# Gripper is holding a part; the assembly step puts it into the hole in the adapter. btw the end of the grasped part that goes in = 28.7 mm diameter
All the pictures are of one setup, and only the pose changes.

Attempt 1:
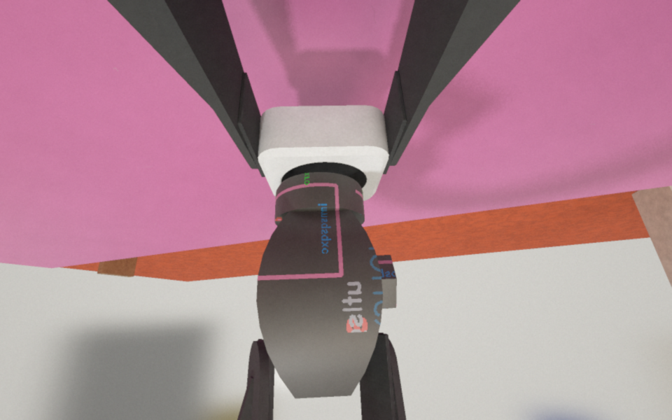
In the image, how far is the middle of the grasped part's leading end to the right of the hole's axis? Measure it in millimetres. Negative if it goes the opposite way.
-1.7

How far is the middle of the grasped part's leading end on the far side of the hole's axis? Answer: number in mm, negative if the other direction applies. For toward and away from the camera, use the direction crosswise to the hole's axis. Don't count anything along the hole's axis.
-1.2

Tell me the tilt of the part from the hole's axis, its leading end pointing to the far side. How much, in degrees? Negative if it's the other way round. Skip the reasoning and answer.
0

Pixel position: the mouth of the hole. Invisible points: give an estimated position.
(324, 183)

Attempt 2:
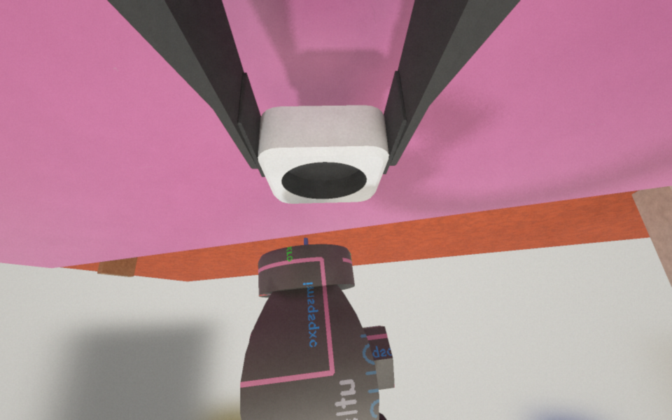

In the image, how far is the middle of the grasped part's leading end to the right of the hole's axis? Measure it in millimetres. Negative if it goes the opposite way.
-6.7

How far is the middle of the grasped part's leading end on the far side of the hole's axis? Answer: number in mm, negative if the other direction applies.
0.7

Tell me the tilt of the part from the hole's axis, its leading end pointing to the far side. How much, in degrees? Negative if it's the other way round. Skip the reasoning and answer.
1

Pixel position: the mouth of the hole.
(324, 183)

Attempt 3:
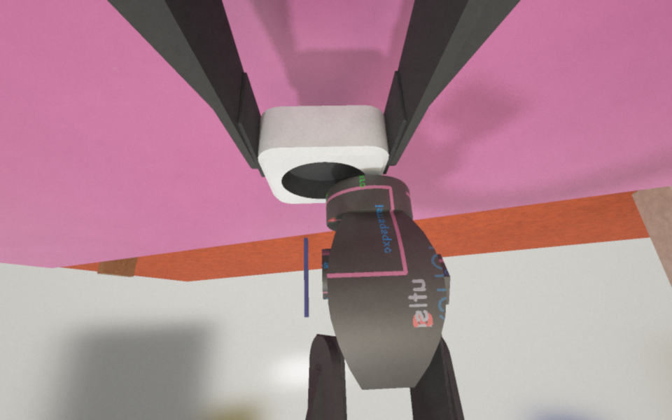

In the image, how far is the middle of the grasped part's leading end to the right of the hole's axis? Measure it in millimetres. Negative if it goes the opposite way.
14.4

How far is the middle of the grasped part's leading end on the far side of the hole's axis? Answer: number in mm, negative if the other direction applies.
3.2

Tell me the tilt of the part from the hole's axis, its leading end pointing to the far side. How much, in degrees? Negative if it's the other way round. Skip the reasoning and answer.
0

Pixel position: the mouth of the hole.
(324, 183)

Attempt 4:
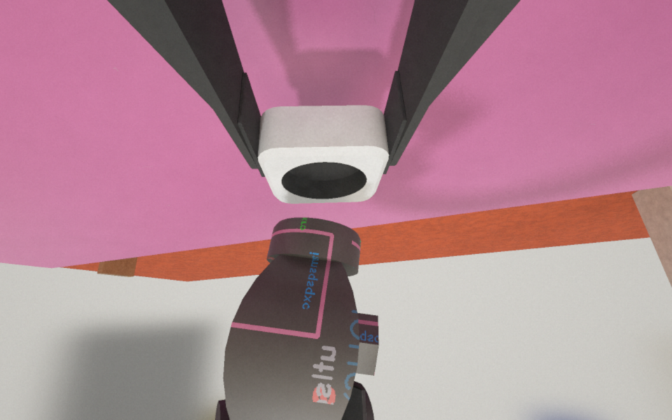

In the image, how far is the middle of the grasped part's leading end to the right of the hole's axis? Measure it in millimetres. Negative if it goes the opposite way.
-2.6

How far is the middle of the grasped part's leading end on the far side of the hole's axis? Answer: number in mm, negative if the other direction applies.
1.7

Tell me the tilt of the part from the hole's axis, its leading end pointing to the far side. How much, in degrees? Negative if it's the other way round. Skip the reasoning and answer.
3

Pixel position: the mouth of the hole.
(324, 183)

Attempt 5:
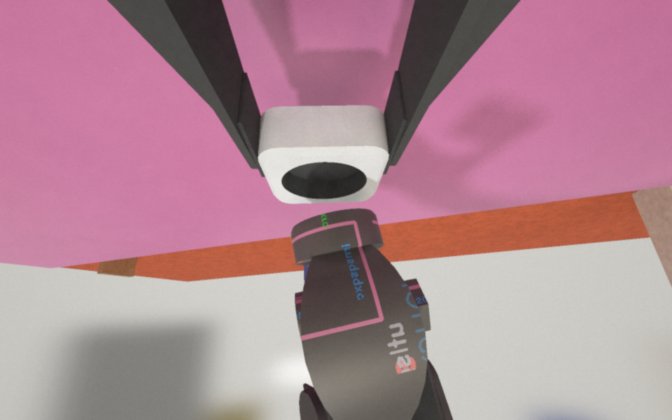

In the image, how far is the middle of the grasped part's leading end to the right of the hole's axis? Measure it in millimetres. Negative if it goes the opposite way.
2.5

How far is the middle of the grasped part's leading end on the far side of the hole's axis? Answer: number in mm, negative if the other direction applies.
1.3

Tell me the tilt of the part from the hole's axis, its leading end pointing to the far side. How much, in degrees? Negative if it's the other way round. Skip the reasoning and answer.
-4

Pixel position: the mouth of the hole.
(324, 183)

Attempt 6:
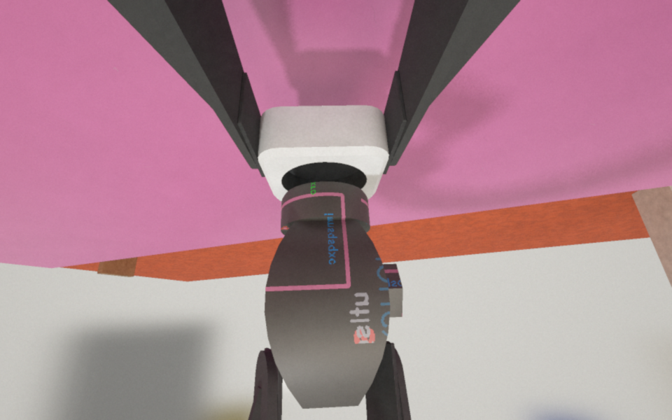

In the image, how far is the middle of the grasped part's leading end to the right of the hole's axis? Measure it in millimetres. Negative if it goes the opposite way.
0.0

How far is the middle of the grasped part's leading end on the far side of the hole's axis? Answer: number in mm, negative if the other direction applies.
0.0

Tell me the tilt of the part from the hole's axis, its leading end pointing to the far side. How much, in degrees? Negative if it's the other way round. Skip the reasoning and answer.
0

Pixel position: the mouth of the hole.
(324, 183)

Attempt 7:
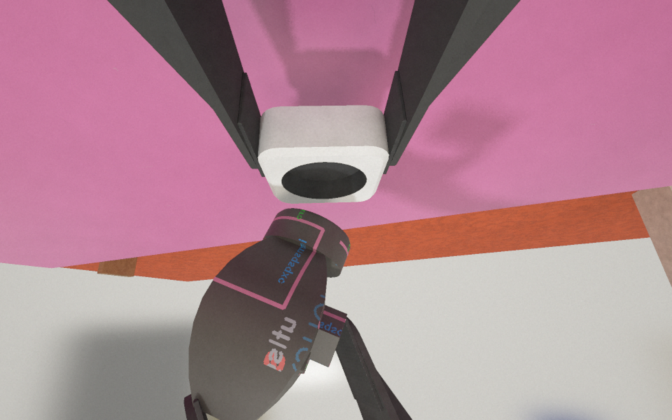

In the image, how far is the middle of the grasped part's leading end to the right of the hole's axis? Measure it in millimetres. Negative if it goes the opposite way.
-4.0

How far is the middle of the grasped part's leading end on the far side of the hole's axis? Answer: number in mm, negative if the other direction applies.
9.7

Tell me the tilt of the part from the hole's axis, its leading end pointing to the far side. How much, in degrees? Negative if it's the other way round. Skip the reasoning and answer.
9

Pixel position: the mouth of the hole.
(324, 183)
